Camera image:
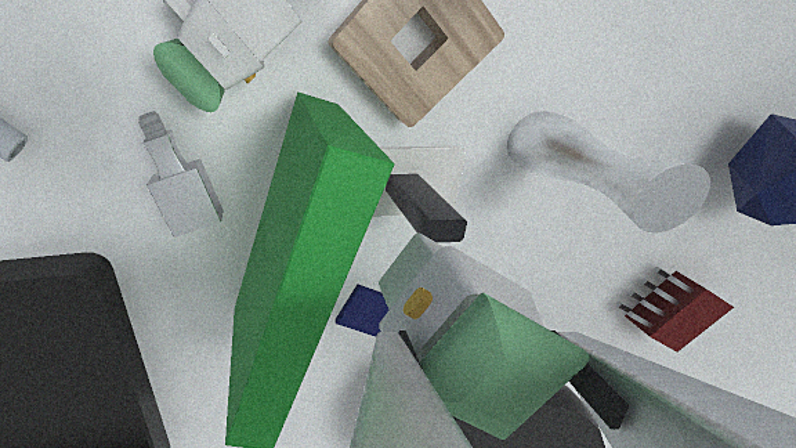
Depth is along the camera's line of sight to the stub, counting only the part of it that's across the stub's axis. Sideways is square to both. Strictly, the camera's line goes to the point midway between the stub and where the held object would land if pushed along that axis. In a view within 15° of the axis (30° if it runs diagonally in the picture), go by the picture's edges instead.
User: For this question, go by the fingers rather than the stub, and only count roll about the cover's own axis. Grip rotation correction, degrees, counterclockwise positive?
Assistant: +30°
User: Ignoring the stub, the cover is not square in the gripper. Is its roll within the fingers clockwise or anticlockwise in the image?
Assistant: Clockwise
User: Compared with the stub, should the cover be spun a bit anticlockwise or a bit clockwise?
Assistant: anticlockwise
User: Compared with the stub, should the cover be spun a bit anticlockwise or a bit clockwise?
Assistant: anticlockwise
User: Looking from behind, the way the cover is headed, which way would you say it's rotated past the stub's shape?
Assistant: Clockwise.
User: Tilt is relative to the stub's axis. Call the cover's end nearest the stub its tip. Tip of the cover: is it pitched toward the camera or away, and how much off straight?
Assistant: Away, 6°
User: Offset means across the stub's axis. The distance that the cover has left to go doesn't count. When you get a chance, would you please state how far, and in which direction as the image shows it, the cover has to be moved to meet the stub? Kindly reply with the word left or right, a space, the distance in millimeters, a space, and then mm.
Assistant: right 11.5 mm
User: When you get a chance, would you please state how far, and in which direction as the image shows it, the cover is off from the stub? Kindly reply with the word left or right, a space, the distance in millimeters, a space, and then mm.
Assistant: left 11.5 mm
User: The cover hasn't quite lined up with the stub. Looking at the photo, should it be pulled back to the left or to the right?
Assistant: It should be pulled back to the right.
